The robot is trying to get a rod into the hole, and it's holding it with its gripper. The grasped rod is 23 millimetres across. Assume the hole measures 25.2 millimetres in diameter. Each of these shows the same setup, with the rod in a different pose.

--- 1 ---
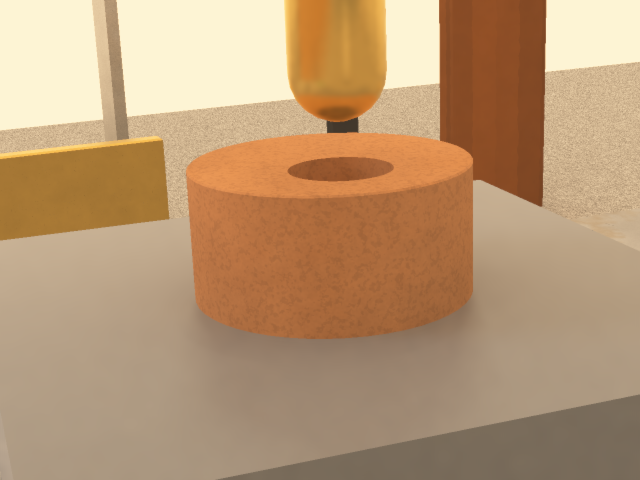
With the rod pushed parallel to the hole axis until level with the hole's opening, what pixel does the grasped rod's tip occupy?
[340, 168]
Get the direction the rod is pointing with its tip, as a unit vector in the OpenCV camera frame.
[0.04, 0.96, 0.29]

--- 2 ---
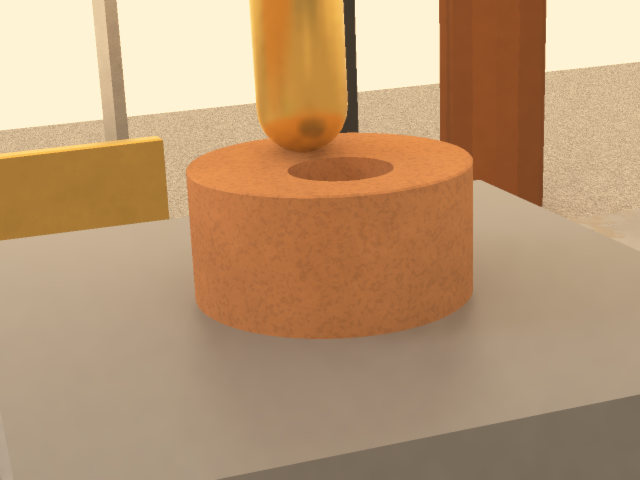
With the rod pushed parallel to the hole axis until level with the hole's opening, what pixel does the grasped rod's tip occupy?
[304, 151]
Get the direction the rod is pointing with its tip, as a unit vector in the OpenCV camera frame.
[0.05, 0.95, 0.29]

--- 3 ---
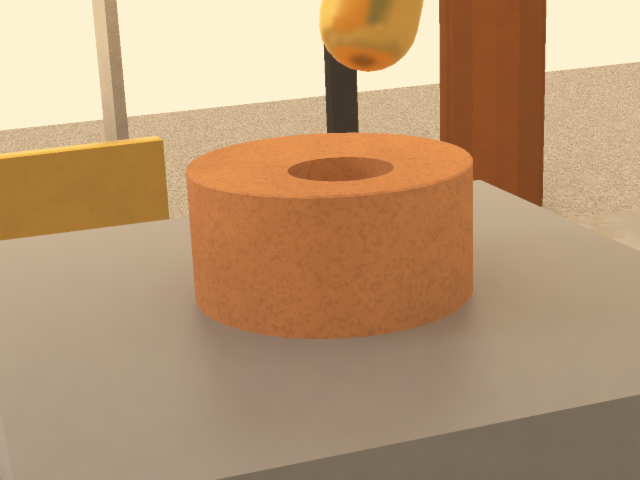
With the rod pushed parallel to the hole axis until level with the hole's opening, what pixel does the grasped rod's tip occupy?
[361, 166]
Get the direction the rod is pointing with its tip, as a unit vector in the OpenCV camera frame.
[-0.18, 0.96, 0.20]
